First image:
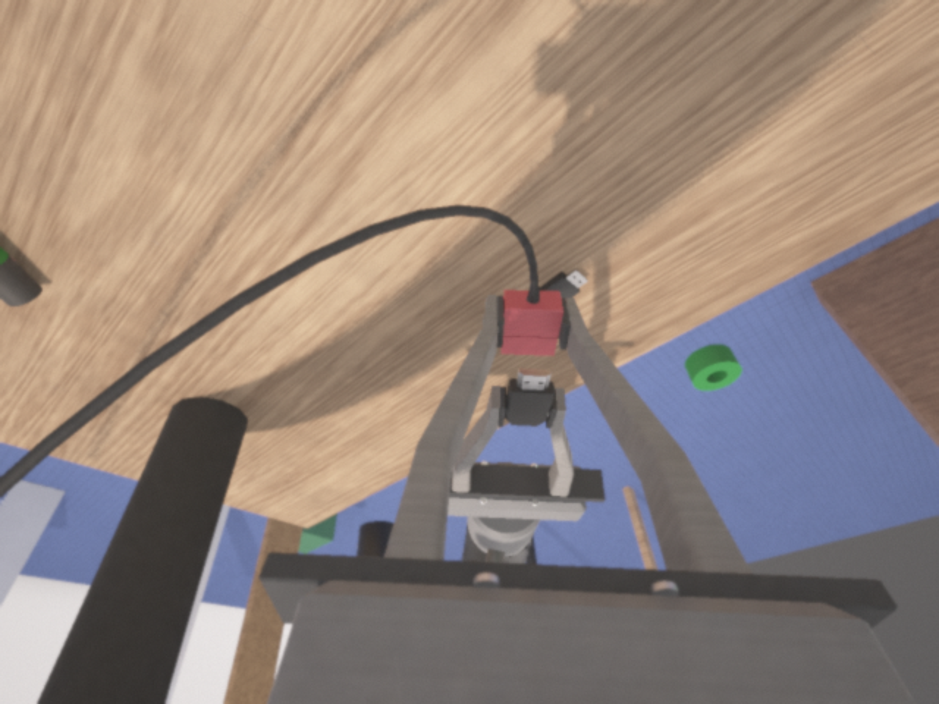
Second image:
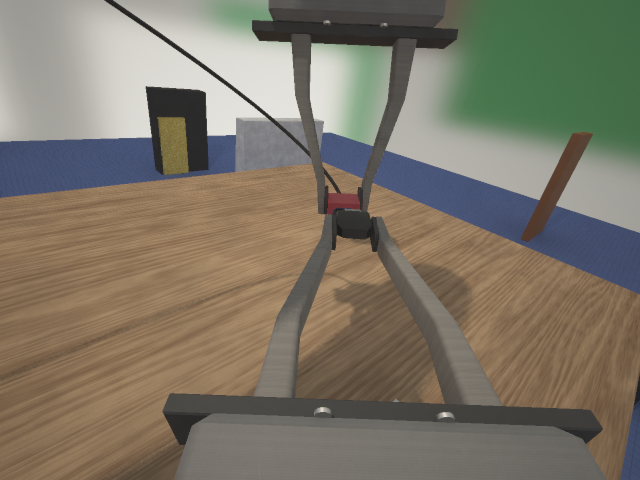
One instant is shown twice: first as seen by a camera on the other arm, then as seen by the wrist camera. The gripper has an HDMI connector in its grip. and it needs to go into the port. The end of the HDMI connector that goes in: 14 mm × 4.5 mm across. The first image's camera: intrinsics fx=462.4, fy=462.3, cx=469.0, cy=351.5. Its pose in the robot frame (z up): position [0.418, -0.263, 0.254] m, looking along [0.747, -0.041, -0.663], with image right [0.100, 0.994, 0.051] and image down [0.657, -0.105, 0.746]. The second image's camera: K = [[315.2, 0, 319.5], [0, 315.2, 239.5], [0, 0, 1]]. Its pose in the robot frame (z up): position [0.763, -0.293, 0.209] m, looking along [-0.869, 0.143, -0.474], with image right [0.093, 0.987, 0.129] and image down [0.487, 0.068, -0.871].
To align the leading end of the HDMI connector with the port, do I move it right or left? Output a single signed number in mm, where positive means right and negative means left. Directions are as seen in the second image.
-5.5
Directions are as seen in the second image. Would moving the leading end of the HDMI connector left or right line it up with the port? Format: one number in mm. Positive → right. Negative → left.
-5.5
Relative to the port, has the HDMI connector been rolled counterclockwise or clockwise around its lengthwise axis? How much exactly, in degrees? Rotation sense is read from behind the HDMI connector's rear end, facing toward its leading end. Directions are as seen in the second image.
clockwise, 0.9 degrees
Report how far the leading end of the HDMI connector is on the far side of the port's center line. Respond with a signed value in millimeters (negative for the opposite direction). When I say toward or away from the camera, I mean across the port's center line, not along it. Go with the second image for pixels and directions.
-3.3
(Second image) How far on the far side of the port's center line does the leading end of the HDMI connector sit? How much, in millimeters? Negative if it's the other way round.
-3.3
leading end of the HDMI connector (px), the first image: [534, 372]
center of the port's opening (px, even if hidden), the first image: [526, 344]
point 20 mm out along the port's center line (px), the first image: [522, 376]
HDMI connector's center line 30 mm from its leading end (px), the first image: [525, 414]
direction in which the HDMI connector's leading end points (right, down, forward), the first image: [0.05, -0.71, -0.71]
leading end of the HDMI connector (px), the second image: [352, 212]
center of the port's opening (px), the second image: [343, 211]
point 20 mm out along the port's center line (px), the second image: [345, 222]
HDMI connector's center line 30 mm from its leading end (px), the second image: [354, 230]
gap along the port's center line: 12.3 mm
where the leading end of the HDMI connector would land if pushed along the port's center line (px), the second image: [350, 206]
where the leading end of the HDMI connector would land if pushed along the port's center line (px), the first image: [538, 352]
